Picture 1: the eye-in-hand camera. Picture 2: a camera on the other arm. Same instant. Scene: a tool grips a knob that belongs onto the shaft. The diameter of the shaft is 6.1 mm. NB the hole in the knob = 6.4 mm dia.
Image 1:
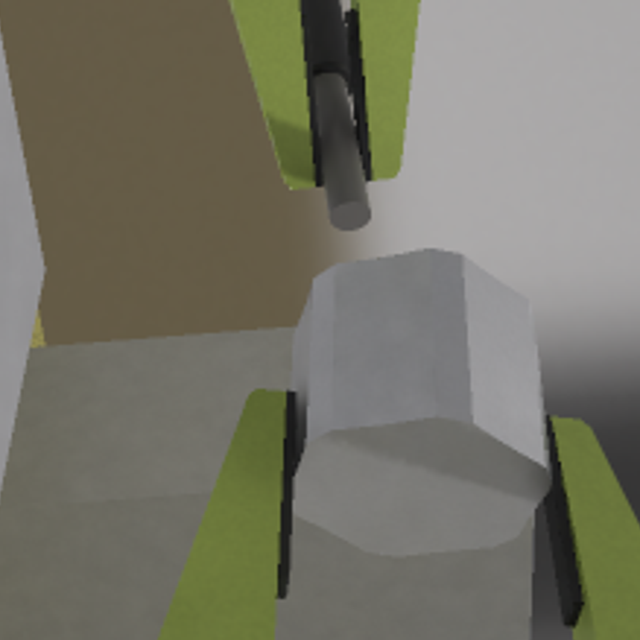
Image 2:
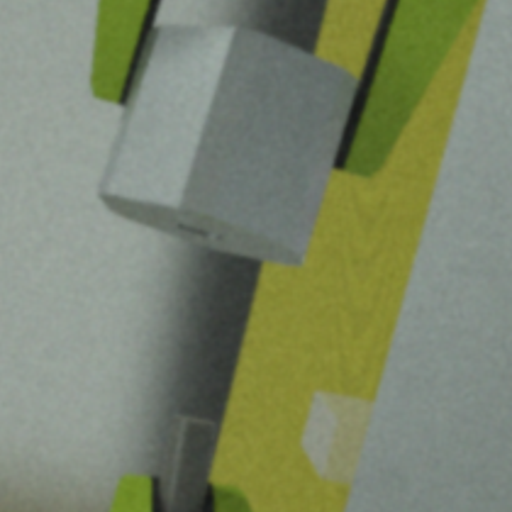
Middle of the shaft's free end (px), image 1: [350, 216]
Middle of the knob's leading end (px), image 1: [411, 324]
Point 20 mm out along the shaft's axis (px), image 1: [370, 327]
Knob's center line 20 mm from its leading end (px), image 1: [414, 464]
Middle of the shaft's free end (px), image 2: [194, 419]
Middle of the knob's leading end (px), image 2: [200, 232]
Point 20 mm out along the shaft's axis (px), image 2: [217, 277]
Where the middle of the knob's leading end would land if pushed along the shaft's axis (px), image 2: [170, 419]
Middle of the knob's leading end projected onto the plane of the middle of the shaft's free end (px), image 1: [381, 182]

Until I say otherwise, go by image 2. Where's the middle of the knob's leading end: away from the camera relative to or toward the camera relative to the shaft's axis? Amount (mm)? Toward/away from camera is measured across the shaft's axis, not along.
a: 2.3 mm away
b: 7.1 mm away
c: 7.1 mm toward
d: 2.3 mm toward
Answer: c

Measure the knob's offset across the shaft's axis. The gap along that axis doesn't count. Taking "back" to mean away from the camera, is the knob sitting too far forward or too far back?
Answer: too far forward

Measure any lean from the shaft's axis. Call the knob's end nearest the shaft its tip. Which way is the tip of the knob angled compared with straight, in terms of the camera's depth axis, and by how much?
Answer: Toward the camera, 2°

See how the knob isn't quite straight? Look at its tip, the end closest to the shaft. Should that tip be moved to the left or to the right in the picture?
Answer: Right

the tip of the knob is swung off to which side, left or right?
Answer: left

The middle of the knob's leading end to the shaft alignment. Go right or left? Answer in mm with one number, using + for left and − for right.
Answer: -3.2

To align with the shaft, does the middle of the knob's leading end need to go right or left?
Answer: Right
